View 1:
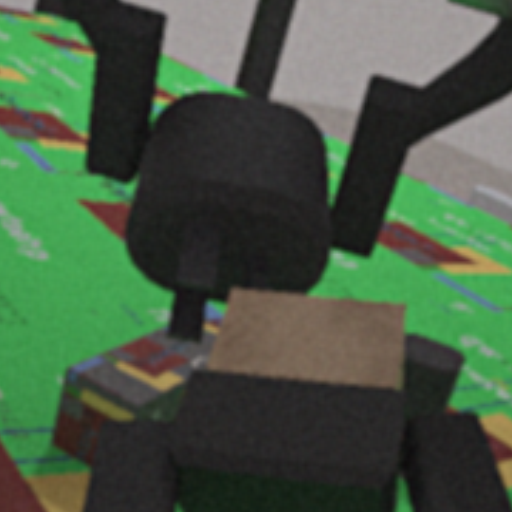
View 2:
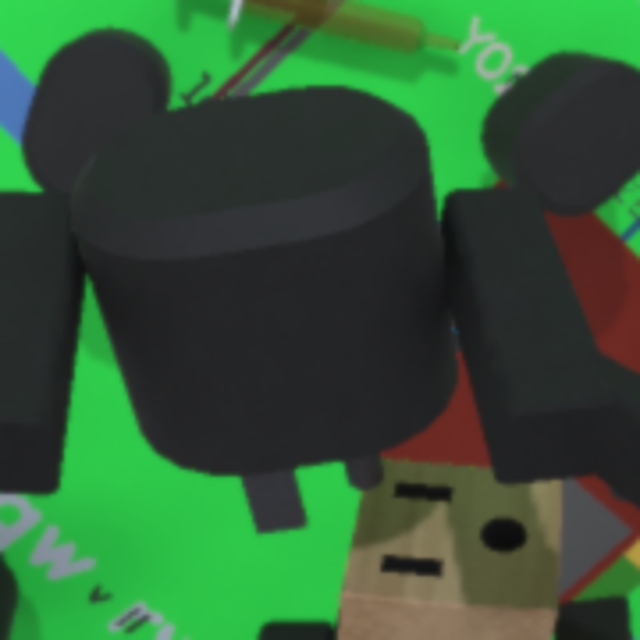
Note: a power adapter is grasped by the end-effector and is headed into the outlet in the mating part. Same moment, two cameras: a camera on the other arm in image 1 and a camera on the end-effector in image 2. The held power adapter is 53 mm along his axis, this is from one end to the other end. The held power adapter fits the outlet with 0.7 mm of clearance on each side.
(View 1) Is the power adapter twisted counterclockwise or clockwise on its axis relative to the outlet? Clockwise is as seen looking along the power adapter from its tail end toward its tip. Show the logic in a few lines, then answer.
Across its tip, its midline runs from (171,310) to (267,326)
Matched to the outlet, that would run from (171,318) to (268,318)
So it's rolled about 14° counterclockwise
So: Counterclockwise

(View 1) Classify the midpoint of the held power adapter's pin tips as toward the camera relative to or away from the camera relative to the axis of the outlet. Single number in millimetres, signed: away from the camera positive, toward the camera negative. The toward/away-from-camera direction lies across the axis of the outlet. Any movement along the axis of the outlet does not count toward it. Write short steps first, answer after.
View 1: tip at (219,318), outlet at (320,349)
View 2: tip at (320,486), outlet at (457,531)
Let g be the gap along the axis, d the offset away from view 1's camera, and s the offset to the right in view 1
s ≈ -17.2 mm
In view 1 it looks 1.5 mm out along the axis: 0.74 g - 0.68 d - 0.05 s = 1.5
In view 2 it looks 3.8 mm out along the axis: 0.61 g + 0.77 d + 0.2 s = 3.8
Solving: g = 5.5 mm, d = 5.0 mm
So: +5.0

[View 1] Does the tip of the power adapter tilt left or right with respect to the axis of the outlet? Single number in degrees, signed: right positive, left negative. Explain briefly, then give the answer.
Tip at (219,318)
50 mm back along its center line: (237,154)
If it were straight, that would be at (275,151)
The difference has a component of 35.8 px left
At about 4.76 px/mm, that's 35.8 / 4.76 = 7.5 mm
Its tail end leans asin(7.5 / 50) = 9° that way, so its tip points right
So: +9

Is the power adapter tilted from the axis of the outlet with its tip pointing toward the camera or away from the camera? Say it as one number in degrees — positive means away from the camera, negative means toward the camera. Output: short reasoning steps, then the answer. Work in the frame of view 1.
Tip at (219,318)
50 mm back along its center line: (237,154)
If it were straight, that would be at (275,151)
The difference has a component of 11.2 px away from the camera
At about 3.82 px/mm, that's 11.2 / 3.82 = 2.9 mm
Its tail end leans asin(2.9 / 50) = 3° that way, so its tip points toward the camera
So: -3

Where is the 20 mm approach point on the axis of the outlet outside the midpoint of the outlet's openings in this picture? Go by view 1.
(337,267)

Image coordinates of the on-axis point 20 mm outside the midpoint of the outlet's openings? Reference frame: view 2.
(470,433)

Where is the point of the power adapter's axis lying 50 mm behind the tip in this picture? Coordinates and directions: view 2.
(248,173)

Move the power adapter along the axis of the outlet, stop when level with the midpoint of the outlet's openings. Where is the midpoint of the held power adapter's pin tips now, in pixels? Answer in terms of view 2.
(320,512)

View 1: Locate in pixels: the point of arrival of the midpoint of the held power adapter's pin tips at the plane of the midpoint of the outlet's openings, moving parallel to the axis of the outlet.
(211,341)

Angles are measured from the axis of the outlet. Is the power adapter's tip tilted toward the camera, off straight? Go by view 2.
Yes.

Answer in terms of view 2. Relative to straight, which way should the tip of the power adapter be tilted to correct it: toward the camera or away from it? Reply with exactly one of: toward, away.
away

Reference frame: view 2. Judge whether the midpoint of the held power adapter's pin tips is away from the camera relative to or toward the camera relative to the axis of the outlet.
Away

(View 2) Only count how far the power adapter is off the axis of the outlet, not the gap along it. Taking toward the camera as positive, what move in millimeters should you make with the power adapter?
2.3 mm
